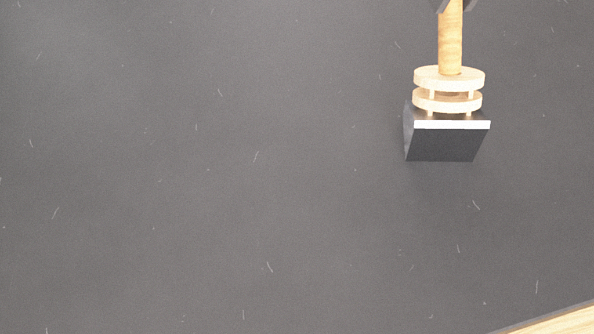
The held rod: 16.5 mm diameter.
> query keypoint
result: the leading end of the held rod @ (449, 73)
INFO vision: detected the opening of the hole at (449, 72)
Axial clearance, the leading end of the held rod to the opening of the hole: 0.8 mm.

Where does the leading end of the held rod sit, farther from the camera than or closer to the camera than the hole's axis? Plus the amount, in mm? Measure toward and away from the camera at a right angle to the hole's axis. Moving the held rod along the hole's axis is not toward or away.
Hard to tell from this view: somewhere between 13.0 mm closer and 1.0 mm farther. A closer look or another angle would help.
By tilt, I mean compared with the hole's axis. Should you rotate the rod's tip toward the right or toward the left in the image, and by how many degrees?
Toward the left, 5°
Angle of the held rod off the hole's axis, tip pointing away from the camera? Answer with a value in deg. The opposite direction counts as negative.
4
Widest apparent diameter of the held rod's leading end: 17 px
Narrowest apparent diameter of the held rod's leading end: 5 px
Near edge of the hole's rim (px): (449, 75)
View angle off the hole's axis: 77 degrees
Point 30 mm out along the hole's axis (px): (453, 32)
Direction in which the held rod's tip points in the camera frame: [0.11, 0.90, 0.43]
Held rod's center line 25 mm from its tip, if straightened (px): (452, 39)
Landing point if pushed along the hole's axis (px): (449, 74)
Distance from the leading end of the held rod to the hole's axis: 6.2 mm
